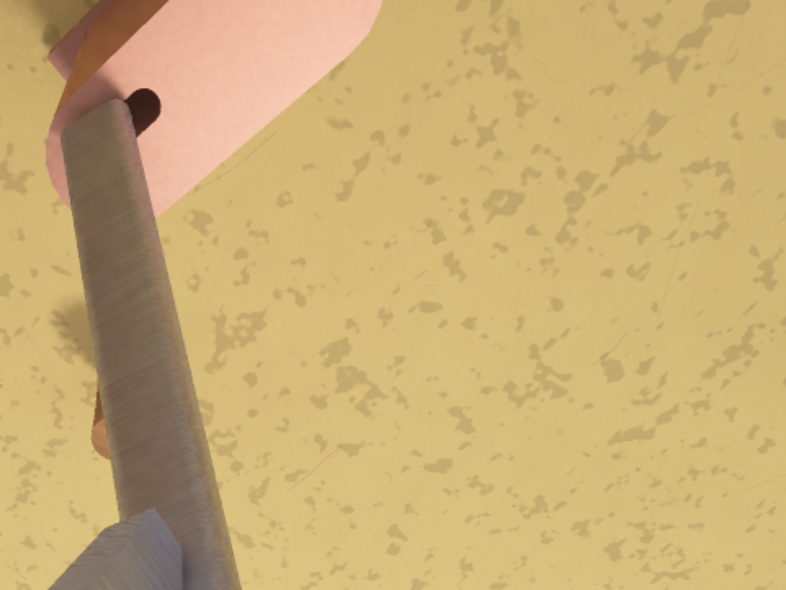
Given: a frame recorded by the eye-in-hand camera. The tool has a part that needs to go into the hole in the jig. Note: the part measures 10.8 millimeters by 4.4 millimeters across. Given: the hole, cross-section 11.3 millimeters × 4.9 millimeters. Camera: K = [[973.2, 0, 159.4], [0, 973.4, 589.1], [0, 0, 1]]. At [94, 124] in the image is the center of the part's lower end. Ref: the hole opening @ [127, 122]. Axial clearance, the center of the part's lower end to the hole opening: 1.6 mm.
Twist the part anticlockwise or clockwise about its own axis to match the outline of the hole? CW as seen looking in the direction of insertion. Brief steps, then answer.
Across its tip, its midline runs from [66, 141] to [123, 106]
Matched to the hole, that would run from [70, 146] to [119, 101]
So it's rolled about 12° clockwise
So: Anticlockwise
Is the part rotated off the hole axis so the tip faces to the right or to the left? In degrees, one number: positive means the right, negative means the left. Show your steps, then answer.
Tip at [94, 124]
50 mm back along its center line: [141, 367]
If it were straight, that would be at [55, 271]
The difference has a component of 107.0 px to the right
At about 9.36 px/mm, that's 107.0 / 9.36 = 11.4 mm
Its rear end leans asin(11.4 / 50) = 13° that way, so its tip points to the left
So: -13
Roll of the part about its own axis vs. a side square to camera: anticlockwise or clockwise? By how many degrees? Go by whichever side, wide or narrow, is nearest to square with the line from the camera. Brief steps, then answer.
Across its tip, its midline runs from [66, 141] to [123, 106]
Square to the camera, that would run from [61, 131] to [127, 117]
So it's rolled about 21° anticlockwise
So: 21 deg anticlockwise
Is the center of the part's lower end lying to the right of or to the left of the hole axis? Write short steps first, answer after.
Tip at [94, 124], hole at [127, 122]
Gap along the axis ≈ 1.6 mm
Pushed straight in, it lands at [95, 120]
Its miss has a component of 31.3 px to the left
Scale that way ≈ 7.11 px/mm
Offset = 31.3 / 7.11 = 4.4 mm
So: Left
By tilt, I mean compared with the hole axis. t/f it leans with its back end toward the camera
false
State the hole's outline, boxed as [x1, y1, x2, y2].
[93, 88, 161, 155]
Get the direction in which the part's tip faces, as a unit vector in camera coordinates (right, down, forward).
[-0.14, -0.82, 0.56]
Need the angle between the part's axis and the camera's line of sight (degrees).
30
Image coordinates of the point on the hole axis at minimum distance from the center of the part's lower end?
[126, 125]
